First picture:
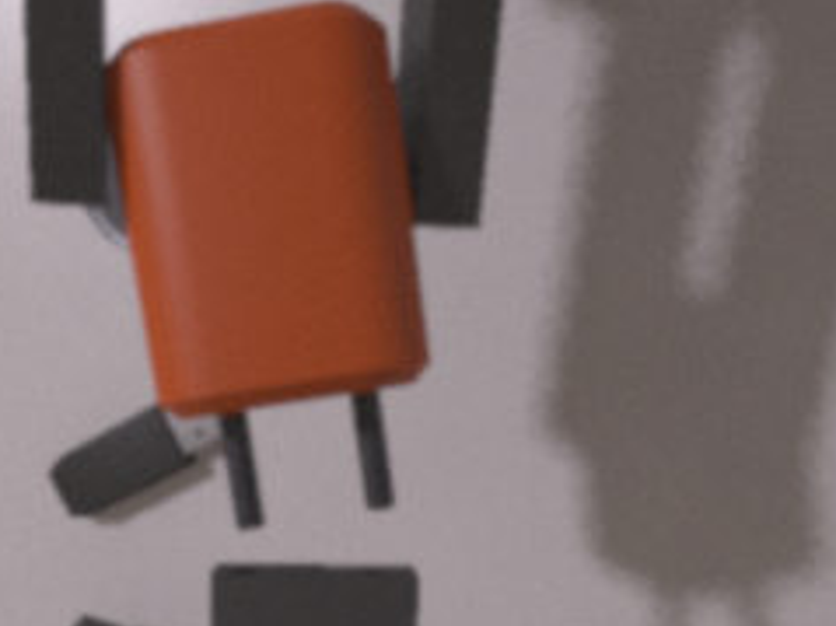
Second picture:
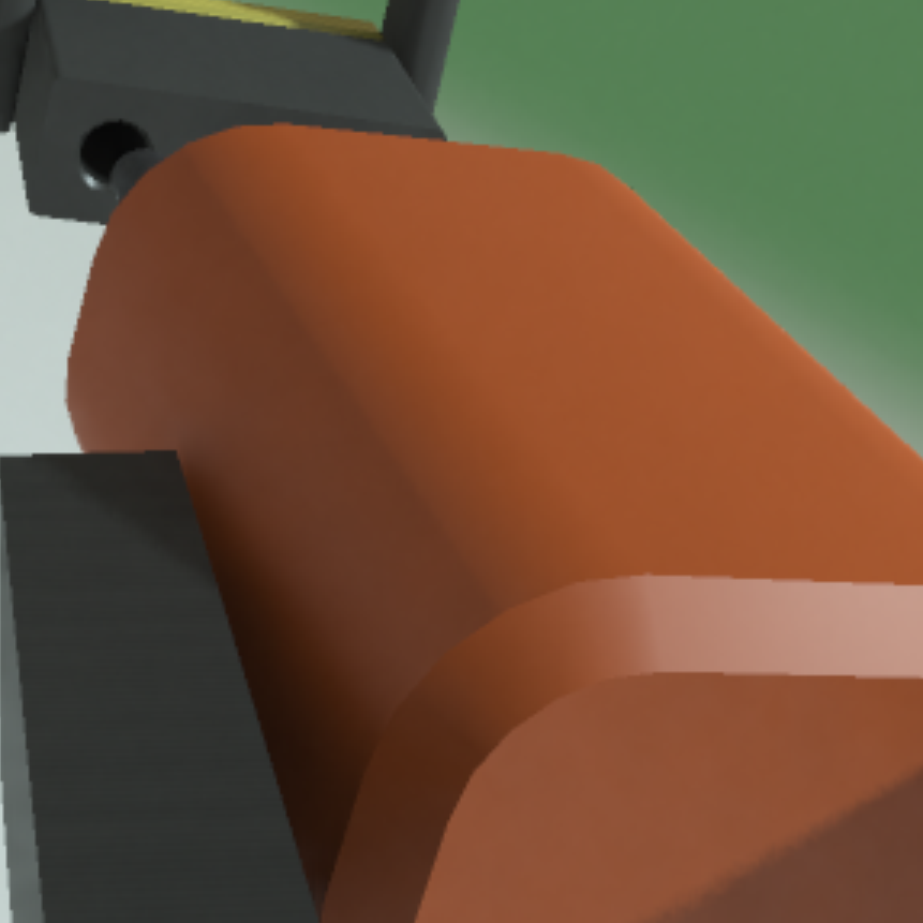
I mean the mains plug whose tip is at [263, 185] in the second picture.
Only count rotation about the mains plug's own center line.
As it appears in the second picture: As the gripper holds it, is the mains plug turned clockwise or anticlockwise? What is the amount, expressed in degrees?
12° clockwise
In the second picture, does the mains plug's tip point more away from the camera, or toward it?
away
